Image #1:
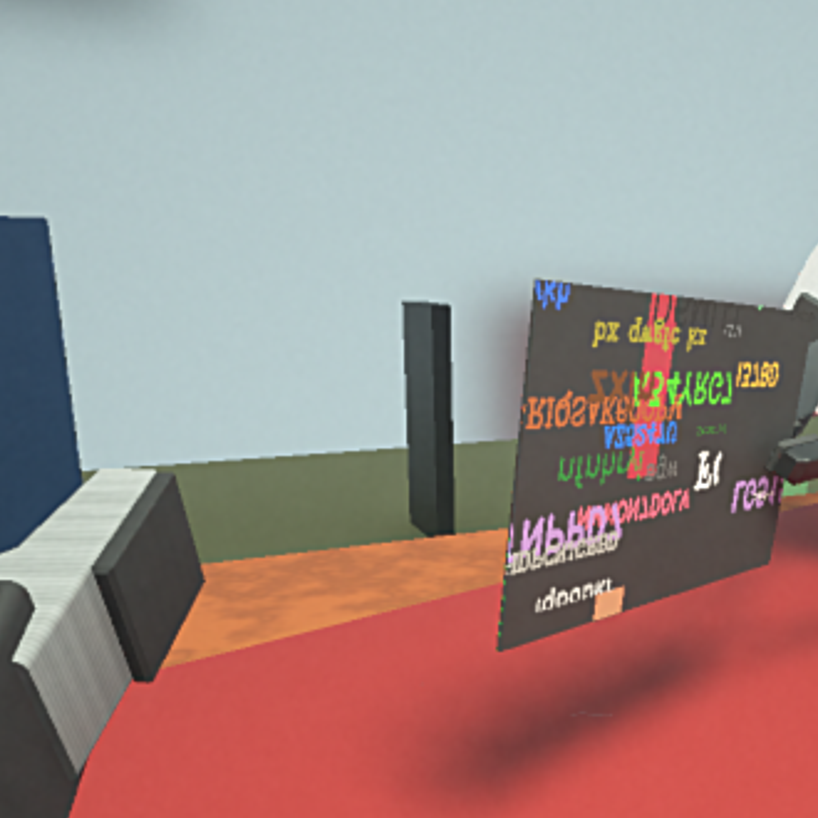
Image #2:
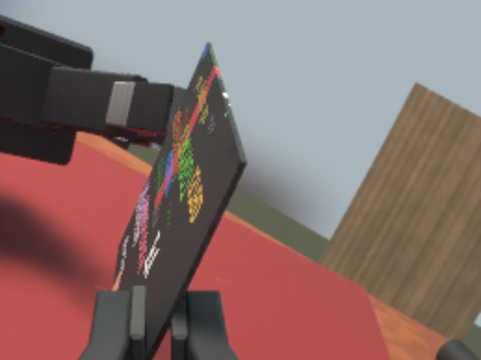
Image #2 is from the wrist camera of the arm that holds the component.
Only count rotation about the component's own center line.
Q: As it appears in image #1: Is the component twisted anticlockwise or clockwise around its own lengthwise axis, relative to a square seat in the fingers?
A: Anticlockwise
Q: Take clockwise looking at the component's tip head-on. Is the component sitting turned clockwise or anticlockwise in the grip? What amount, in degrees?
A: 22° anticlockwise
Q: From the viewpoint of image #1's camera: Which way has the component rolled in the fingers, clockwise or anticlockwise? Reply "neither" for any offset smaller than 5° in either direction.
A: Anticlockwise
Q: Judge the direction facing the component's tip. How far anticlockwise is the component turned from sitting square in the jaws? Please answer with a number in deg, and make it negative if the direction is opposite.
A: +22
